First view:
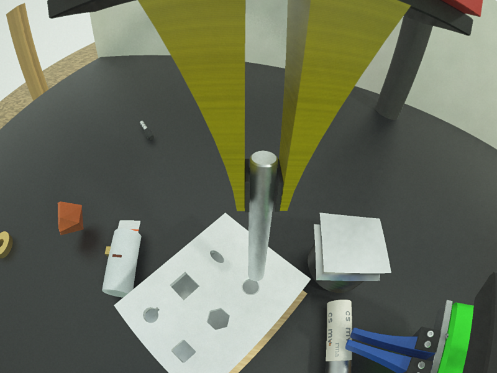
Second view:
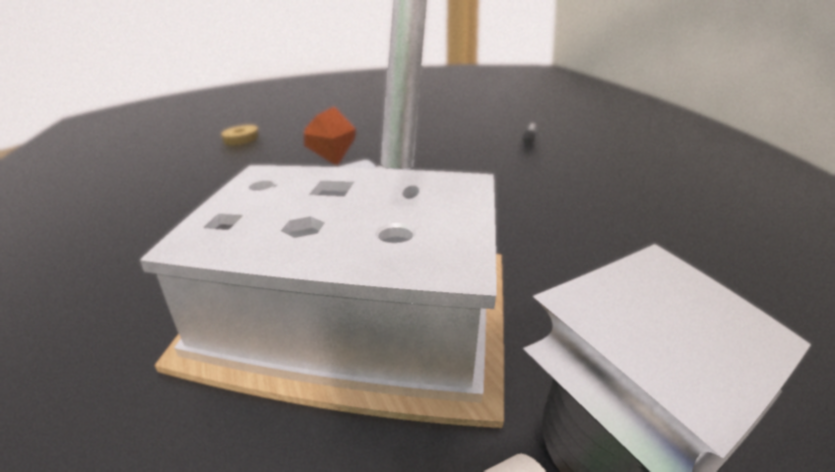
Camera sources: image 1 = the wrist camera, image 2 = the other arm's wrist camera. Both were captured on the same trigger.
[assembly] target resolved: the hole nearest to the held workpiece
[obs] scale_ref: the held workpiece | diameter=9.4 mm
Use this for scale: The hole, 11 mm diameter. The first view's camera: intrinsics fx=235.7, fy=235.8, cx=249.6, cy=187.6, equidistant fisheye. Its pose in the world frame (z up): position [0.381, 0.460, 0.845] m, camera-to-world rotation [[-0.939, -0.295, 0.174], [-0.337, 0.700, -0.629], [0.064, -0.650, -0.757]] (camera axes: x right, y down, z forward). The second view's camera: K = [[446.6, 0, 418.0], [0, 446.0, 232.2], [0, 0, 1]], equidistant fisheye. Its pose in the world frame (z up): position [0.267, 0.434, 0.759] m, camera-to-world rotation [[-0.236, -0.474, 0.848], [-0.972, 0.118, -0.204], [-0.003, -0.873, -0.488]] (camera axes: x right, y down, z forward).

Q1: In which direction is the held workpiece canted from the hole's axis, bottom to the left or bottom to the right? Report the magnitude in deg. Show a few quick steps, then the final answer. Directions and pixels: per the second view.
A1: Bottom at (397, 166)
30 mm back along its center line: (405, 62)
If it were straight, that would be at (394, 63)
The difference has a component of 10.3 px to the right
At about 3.69 px/mm, that's 10.3 / 3.69 = 2.8 mm
Its top leans asin(2.8 / 30) = 5° that way, so its bottom points to the left
=> 5° left
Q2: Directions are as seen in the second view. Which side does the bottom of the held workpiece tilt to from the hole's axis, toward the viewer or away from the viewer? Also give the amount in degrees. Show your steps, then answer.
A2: If it were straight, the held workpiece would be seen about 69° from end-on
It's seen about 76° from end-on
Its top leans 76 - 69 = 7° away from the viewer, so its bottom points toward the viewer
=> 7° toward
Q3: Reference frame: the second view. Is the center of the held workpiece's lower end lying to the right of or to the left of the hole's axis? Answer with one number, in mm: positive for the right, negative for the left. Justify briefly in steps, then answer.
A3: Bottom at (397, 166), hole at (395, 232)
Gap along the axis ≈ 22.6 mm
Pushed straight in, it lands at (398, 234)
Its miss has a component of 3.3 px to the right
Scale that way ≈ 3.2 px/mm
Offset = 3.3 / 3.2 = 1.0 mm
=> 1.0
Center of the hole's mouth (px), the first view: (250, 286)
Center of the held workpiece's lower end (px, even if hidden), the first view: (255, 274)
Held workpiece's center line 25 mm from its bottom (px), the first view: (257, 251)
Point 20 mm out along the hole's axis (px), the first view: (253, 276)
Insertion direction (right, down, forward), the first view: [-0.06, 0.65, 0.76]
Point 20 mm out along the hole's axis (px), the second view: (393, 173)
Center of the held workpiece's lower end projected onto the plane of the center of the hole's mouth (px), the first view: (253, 285)
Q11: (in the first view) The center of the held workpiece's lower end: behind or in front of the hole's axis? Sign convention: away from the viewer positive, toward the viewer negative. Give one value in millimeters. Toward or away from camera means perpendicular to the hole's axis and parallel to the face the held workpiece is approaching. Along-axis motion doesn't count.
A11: 0.6
